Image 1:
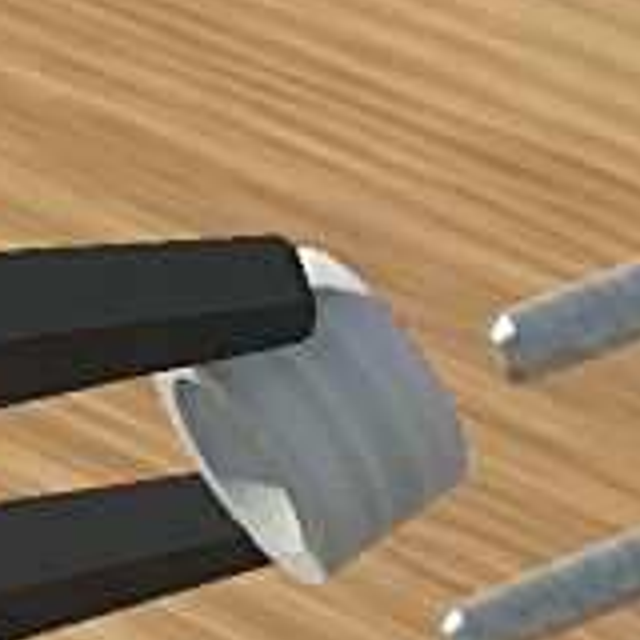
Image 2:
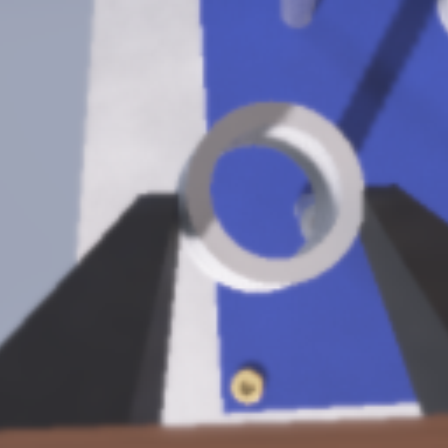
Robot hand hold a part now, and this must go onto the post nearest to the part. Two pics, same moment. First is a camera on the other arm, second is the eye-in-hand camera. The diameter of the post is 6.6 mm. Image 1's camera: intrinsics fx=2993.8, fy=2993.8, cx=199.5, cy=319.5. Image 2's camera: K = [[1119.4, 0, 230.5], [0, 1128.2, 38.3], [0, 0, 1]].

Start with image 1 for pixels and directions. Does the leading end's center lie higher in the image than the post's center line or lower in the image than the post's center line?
Higher

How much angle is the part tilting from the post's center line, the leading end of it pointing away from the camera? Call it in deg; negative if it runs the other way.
-5

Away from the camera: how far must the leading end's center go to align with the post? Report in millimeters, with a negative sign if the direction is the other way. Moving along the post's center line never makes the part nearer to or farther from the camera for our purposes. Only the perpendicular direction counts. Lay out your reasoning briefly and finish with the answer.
Leading end at (378, 366), post at (493, 356)
Gap along the axis ≈ 14.1 mm
Pushed straight on, it lands at (530, 309)
Its miss has a component of 51.3 px closer to the camera
Scale that way ≈ 5.22 px/mm
Offset = 51.3 / 5.22 = 9.8 mm
Answer: +9.8

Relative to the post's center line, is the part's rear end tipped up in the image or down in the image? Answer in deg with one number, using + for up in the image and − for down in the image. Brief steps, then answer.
Leading end at (378, 366)
10 mm back along its center line: (278, 436)
If it were straight, that would be at (267, 407)
The difference has a component of 30.8 px down in the image
At about 12.87 px/mm, that's 30.8 / 12.87 = 2.4 mm
Its rear end leans asin(2.4 / 10) = 14° that way, so its leading end points up in the image
Answer: -14

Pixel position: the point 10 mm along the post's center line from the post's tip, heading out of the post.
(389, 395)

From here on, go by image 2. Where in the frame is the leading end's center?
(256, 206)

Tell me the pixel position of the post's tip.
(323, 225)

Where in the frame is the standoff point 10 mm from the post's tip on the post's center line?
(326, 228)

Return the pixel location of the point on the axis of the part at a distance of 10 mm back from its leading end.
(270, 195)

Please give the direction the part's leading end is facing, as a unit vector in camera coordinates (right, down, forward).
[-0.16, 0.27, 0.95]

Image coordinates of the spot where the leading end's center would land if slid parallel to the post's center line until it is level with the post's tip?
(257, 203)
